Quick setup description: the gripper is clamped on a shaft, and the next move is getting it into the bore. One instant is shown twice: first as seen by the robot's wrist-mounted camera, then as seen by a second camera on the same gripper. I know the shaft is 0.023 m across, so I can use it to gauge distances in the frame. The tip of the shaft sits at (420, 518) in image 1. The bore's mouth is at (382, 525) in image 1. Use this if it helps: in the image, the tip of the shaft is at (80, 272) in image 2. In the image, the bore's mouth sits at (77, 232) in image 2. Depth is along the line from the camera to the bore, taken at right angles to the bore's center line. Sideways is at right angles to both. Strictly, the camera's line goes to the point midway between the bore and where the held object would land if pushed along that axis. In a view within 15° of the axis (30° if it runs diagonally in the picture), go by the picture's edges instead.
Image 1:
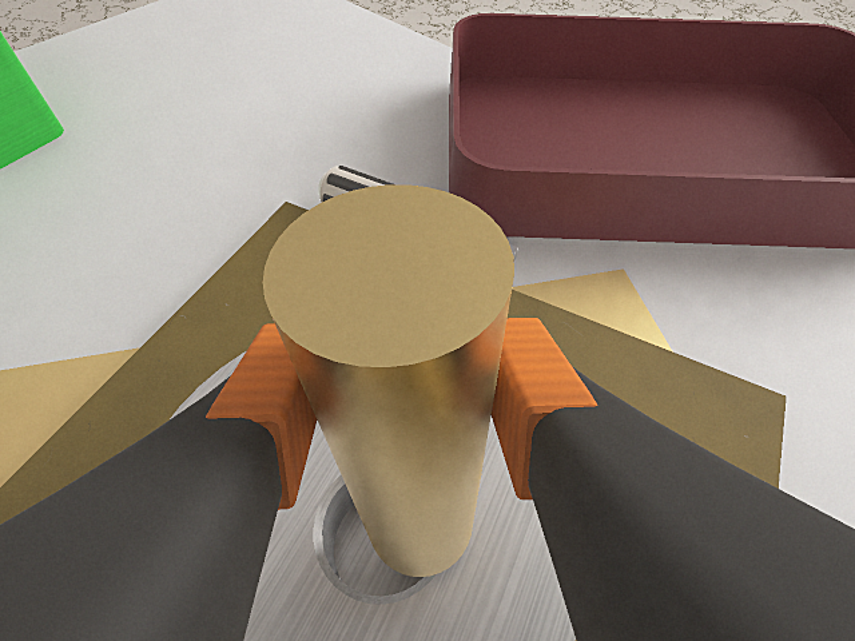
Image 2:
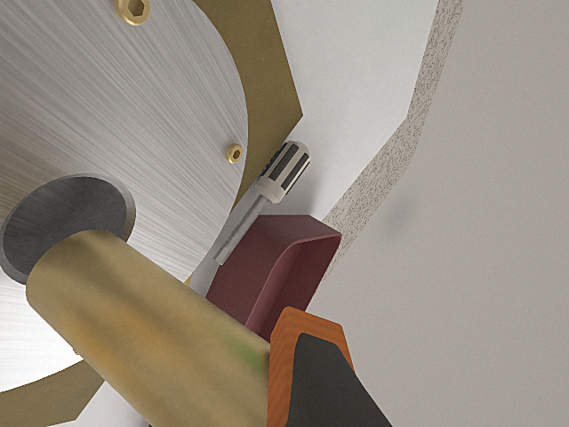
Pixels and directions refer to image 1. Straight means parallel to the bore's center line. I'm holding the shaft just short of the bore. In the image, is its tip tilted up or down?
Down
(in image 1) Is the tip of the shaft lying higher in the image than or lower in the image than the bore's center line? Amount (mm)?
0 mm
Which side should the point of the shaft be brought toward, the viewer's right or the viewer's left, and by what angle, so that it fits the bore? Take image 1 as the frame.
The viewer's left, 2.8°
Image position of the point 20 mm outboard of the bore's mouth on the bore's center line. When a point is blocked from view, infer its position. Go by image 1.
(377, 501)
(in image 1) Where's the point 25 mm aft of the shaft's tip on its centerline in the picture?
(415, 476)
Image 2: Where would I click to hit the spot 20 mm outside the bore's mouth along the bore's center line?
(126, 278)
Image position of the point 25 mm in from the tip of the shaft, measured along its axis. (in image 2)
(150, 330)
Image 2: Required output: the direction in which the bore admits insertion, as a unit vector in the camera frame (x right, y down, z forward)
[-0.78, -0.46, 0.41]
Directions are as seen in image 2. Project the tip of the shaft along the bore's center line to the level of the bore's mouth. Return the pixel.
(70, 262)
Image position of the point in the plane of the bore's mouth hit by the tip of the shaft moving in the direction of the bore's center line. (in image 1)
(419, 523)
